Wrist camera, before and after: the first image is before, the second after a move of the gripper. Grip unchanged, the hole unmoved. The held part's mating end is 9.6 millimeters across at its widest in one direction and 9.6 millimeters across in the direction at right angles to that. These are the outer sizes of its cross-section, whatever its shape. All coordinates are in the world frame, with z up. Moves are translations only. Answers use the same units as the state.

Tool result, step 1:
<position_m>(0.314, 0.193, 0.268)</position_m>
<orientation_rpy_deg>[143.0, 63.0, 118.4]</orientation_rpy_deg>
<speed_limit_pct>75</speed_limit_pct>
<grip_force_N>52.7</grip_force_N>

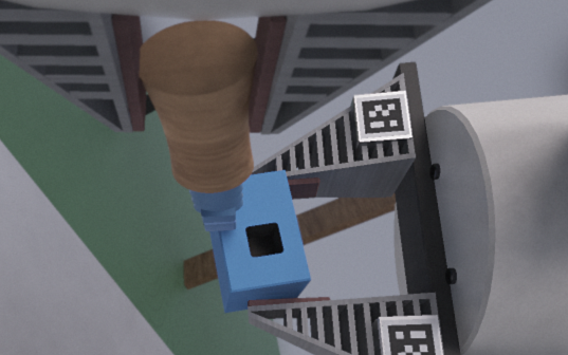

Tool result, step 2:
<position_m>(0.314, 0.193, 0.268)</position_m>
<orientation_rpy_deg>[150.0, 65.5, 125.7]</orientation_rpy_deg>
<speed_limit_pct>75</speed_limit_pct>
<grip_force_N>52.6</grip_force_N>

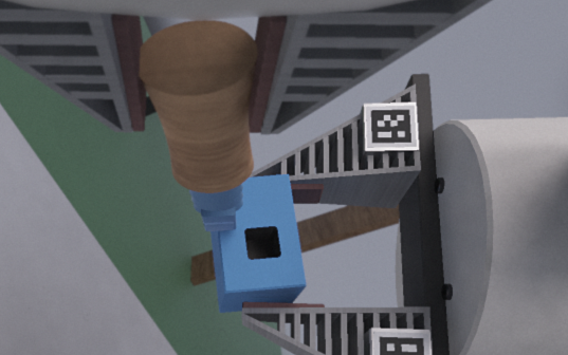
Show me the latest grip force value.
52.6 N
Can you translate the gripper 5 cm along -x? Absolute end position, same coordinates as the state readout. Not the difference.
(0.264, 0.193, 0.268)
